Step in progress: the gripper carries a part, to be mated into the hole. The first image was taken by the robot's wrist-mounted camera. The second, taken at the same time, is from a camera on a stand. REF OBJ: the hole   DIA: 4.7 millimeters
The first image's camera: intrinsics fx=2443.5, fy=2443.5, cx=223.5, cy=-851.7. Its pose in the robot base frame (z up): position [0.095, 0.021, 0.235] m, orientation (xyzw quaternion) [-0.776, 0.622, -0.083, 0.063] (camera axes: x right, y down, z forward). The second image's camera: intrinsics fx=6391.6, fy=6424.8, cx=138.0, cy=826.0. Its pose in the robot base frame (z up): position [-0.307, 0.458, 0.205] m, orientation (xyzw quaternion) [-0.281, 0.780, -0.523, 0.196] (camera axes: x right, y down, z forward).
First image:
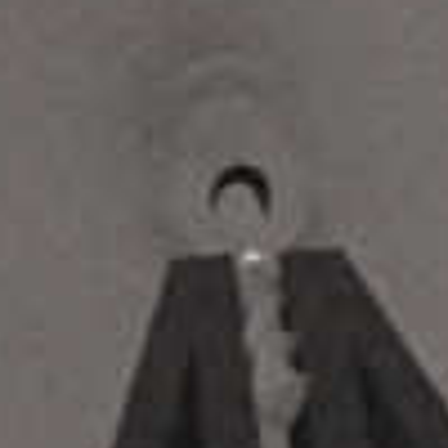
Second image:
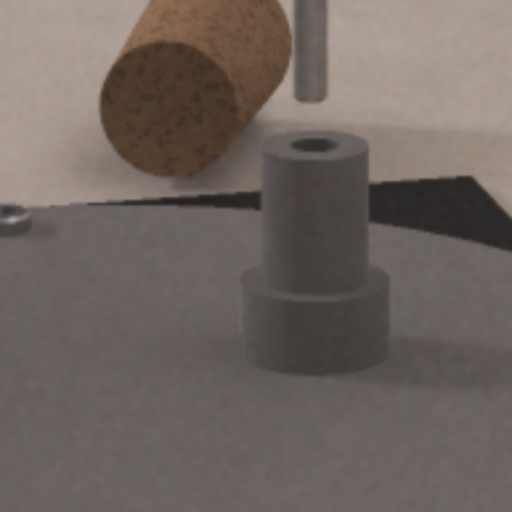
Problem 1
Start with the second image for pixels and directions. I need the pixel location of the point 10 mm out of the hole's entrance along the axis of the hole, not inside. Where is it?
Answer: (314, 42)
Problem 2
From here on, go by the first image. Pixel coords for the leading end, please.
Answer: (237, 206)
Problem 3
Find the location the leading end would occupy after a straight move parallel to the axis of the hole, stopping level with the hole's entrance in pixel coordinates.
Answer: (233, 193)
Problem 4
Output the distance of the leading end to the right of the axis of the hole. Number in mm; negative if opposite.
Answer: -0.6
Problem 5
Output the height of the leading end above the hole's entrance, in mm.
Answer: 4.6 mm
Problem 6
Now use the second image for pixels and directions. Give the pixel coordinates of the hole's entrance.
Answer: (315, 145)
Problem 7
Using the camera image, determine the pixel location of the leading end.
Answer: (310, 99)
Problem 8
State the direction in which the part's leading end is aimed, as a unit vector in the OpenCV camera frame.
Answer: [0.01, 0.93, 0.38]
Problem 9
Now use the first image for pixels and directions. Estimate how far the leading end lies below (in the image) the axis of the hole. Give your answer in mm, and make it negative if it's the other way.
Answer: -0.2
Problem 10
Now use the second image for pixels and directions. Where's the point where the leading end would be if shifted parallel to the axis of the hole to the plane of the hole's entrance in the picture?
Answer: (310, 146)
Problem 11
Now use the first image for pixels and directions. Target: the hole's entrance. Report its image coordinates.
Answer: (241, 196)
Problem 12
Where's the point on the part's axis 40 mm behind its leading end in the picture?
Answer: (275, 359)
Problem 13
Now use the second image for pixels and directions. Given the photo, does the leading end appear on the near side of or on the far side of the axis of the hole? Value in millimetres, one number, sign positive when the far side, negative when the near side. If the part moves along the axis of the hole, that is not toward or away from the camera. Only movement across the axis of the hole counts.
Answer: -0.4
